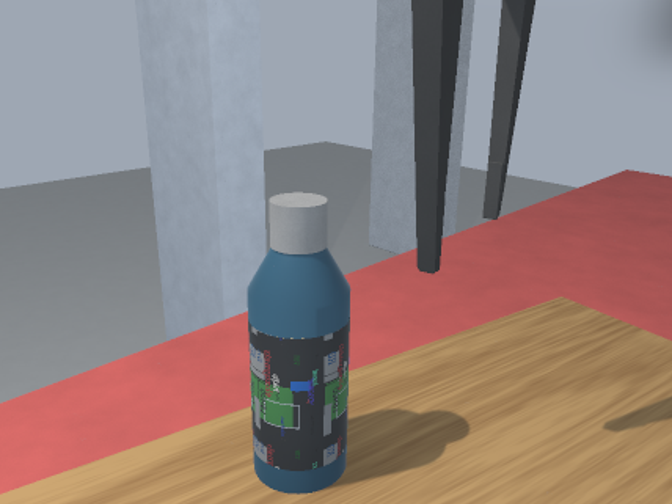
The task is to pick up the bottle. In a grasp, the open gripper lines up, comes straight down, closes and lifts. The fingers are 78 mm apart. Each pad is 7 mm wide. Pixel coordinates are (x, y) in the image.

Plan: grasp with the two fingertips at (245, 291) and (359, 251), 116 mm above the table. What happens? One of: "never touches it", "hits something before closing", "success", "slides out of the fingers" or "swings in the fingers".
success
